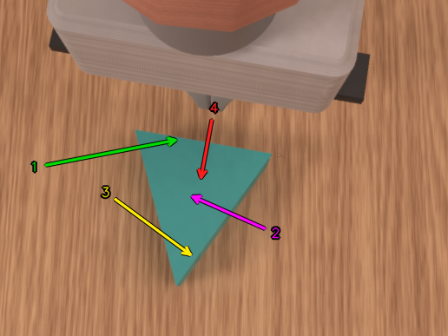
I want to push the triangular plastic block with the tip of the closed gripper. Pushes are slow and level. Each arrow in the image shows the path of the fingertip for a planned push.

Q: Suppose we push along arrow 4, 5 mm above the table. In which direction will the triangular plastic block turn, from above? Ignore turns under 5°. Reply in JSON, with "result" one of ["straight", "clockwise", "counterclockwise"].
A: {"result": "straight"}
